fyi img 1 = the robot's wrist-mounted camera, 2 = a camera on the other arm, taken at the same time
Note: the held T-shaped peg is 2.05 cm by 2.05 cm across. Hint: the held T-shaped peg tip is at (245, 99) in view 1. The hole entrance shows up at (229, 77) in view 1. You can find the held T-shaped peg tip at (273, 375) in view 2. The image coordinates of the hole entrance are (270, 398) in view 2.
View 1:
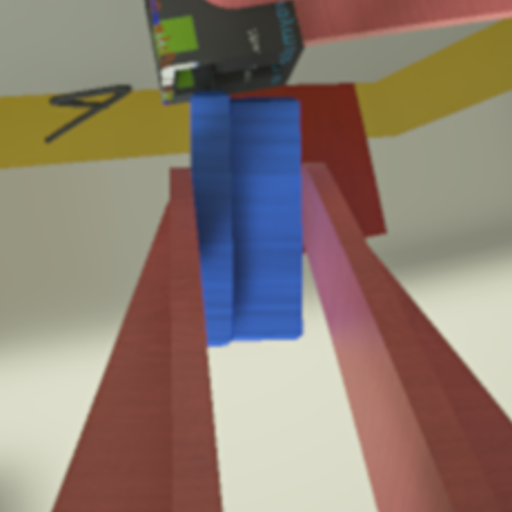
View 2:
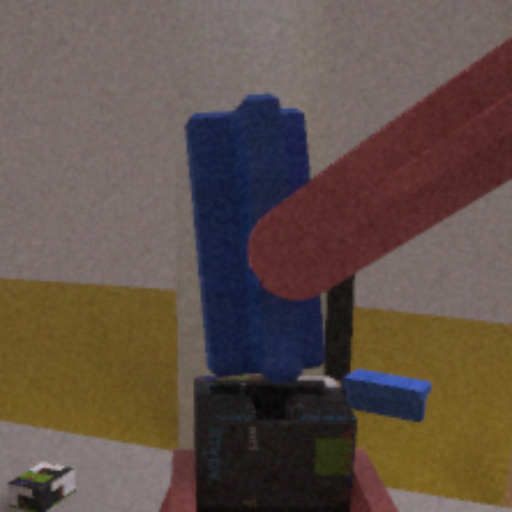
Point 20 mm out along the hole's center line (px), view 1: (249, 176)
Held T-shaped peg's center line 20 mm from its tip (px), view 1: (247, 201)
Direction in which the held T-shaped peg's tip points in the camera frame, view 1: [-0.01, -1.00, 0.09]
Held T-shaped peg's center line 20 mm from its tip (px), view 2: (263, 259)
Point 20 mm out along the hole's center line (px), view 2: (274, 286)
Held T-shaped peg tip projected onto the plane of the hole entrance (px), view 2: (272, 401)
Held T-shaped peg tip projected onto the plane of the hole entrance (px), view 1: (240, 75)
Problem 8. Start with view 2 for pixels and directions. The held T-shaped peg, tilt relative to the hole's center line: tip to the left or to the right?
Right
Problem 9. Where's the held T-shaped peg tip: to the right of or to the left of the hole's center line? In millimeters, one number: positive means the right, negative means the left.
0.4
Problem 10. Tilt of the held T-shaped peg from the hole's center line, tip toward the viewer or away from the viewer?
Toward
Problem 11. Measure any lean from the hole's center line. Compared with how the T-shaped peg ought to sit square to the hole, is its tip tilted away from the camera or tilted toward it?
Toward it
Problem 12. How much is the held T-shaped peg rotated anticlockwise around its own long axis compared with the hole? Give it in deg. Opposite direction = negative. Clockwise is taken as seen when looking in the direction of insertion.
6
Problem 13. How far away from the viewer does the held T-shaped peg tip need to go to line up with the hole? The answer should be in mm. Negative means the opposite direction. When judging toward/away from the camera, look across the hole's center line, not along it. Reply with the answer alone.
2.1
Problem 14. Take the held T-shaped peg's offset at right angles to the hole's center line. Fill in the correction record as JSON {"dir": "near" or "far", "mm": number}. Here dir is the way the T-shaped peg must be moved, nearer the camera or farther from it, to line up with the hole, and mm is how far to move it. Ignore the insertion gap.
{"dir": "far", "mm": 2.1}
